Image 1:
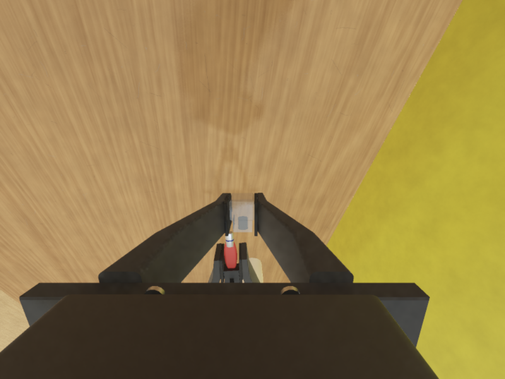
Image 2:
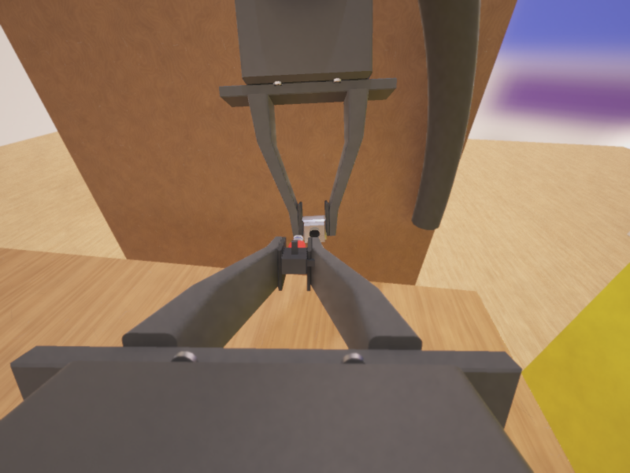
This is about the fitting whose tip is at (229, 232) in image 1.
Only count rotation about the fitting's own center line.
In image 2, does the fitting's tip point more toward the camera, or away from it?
away
